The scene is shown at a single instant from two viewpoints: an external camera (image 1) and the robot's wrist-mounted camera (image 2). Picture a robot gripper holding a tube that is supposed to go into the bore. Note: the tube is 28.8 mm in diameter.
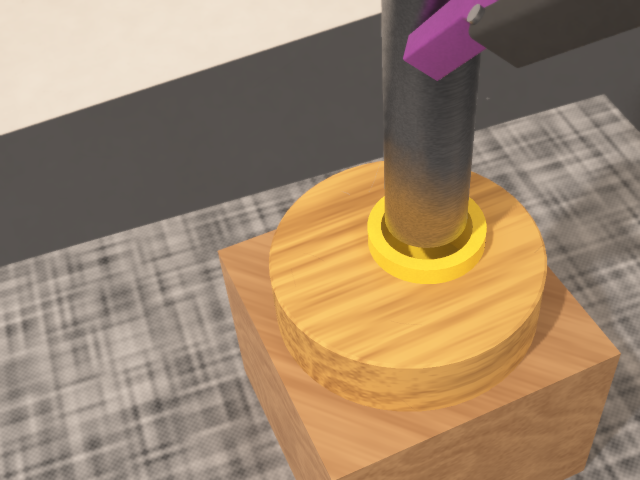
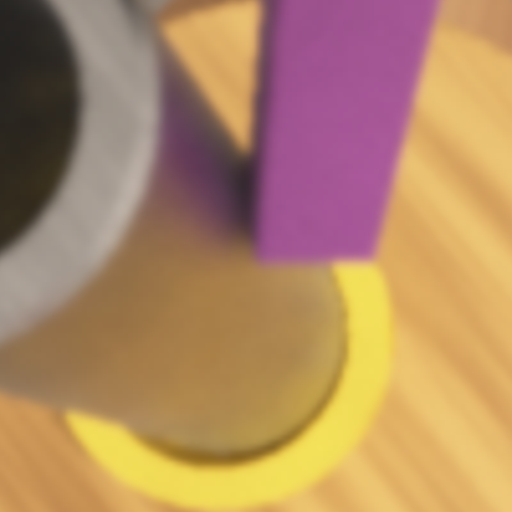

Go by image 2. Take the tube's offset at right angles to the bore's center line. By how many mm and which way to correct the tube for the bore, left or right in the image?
1.9 mm left

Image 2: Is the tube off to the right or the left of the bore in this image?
The right
